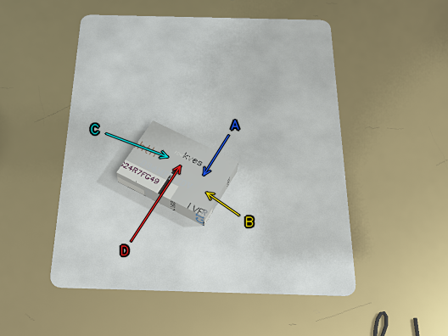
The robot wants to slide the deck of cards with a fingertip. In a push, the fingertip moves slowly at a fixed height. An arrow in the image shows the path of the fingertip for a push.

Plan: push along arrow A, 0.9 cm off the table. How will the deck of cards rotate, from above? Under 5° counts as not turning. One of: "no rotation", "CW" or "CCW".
CW
